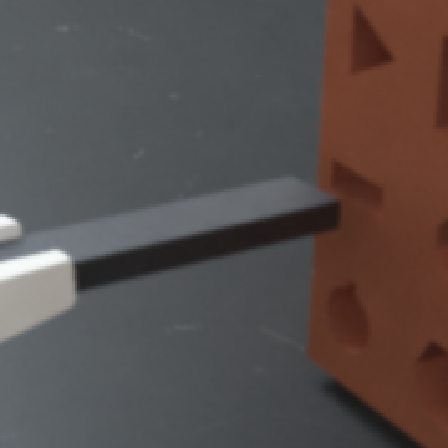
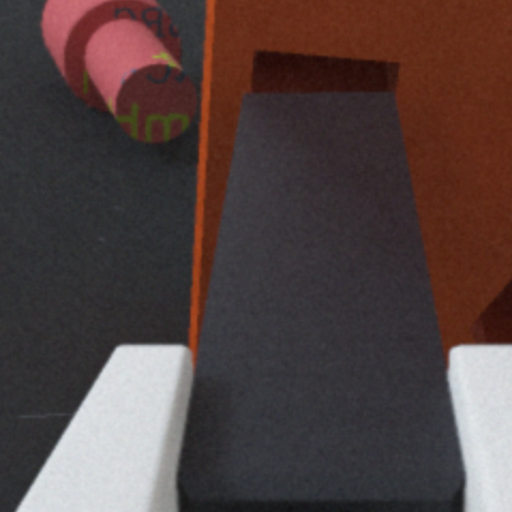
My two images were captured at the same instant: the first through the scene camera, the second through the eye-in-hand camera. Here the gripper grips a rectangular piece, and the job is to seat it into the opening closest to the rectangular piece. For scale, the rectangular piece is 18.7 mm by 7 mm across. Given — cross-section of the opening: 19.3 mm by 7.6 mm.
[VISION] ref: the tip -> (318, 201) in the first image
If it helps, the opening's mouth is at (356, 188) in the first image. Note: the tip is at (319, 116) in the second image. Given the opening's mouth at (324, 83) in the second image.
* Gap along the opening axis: 10 mm
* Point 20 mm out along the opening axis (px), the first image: (285, 208)
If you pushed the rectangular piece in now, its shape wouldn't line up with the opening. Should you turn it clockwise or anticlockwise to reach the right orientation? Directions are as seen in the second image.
Turn it clockwise.
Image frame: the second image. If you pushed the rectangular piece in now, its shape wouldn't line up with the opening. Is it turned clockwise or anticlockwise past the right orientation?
It's turned anticlockwise past it.
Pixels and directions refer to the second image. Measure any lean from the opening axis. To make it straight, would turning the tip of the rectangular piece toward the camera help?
Yes
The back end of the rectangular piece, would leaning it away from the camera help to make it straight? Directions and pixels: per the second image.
Yes
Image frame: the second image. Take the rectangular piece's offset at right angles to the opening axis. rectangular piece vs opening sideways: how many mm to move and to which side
1 mm, right
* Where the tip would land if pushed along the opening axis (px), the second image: (319, 89)
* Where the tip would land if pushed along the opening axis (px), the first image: (354, 191)
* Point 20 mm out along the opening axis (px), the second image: (325, 138)
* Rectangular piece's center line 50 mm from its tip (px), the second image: (320, 289)
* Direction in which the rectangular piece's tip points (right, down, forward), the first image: [0.88, -0.21, 0.44]
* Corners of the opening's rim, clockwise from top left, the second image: (253, 49), (400, 62), (393, 116), (249, 104)
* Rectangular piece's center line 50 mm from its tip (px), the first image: (131, 244)
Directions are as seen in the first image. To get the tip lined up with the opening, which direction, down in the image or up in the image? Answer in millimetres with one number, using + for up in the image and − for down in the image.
0
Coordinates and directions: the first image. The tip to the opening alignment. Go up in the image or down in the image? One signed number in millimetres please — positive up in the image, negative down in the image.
0
